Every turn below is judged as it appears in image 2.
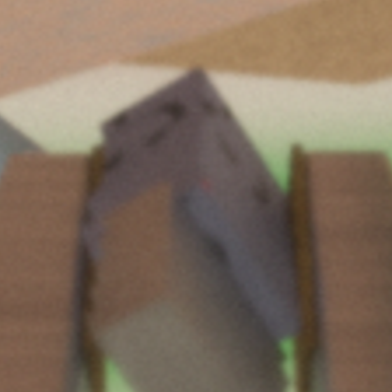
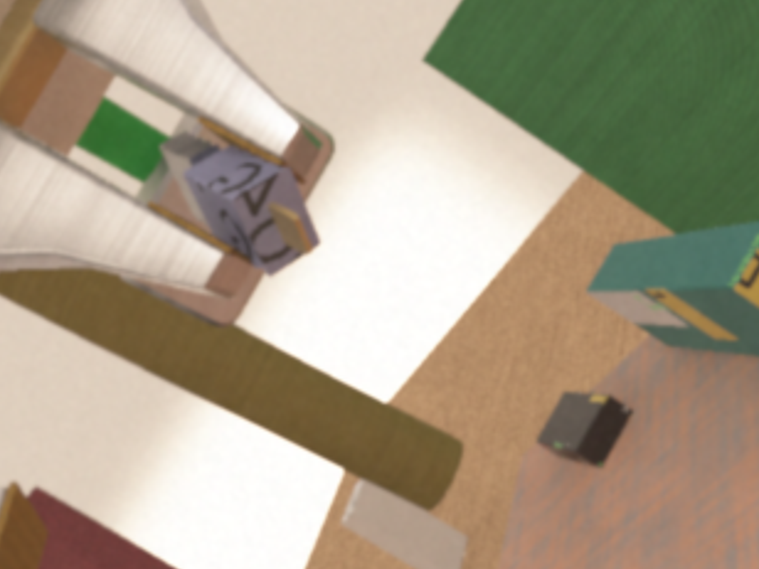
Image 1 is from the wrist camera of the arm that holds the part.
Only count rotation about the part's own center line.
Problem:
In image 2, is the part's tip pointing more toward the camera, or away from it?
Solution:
toward

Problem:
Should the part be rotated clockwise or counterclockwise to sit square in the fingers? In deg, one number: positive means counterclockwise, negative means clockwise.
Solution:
+31

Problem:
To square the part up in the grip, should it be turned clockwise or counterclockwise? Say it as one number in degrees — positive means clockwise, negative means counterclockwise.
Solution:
-31
